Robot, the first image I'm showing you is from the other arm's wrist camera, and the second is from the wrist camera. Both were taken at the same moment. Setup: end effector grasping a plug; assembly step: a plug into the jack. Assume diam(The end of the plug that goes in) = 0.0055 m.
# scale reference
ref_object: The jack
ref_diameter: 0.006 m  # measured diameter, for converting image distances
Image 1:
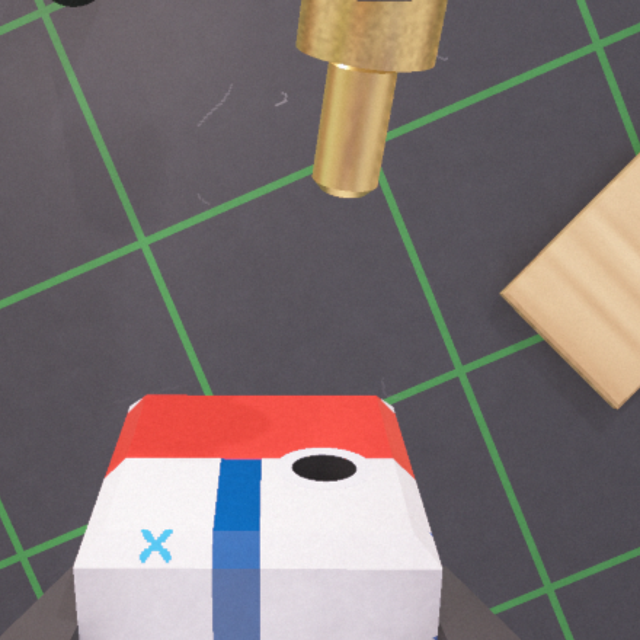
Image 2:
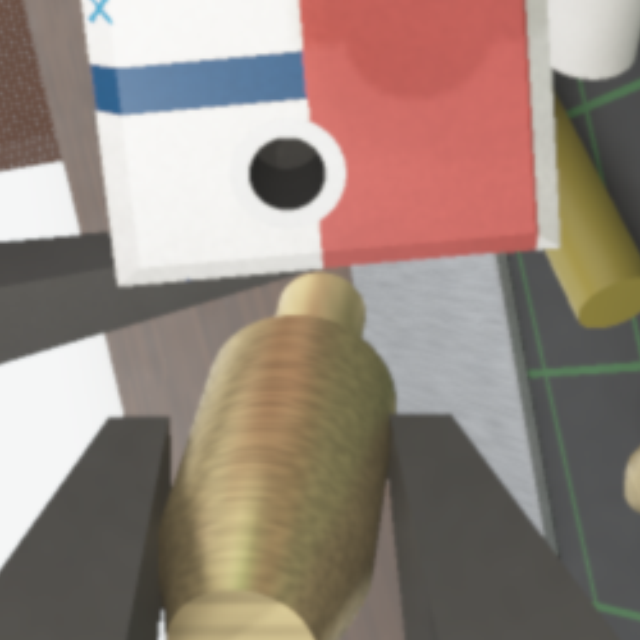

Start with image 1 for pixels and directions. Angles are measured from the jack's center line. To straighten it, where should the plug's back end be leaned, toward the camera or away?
It should be leaned away from the camera.
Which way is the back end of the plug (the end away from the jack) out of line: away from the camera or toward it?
Toward it
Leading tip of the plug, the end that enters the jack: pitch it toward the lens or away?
Toward the lens
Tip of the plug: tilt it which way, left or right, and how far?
7.2° to the right
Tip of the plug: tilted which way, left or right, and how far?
7.2° to the left
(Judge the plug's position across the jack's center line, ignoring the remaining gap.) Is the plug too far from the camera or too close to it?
Too far from the camera, by 2.1 mm.
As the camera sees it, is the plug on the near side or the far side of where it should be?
the far side
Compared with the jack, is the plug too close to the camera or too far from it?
Too far
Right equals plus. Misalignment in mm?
1.0 mm
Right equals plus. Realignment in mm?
-1.0 mm
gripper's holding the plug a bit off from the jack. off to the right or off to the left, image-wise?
to the right
